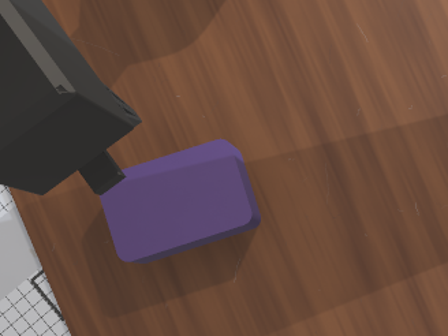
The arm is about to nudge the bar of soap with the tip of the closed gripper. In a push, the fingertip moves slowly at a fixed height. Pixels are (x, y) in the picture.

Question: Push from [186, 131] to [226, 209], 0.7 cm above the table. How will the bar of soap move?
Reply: It slides, and turns clockwise by about 45° (seen from above).
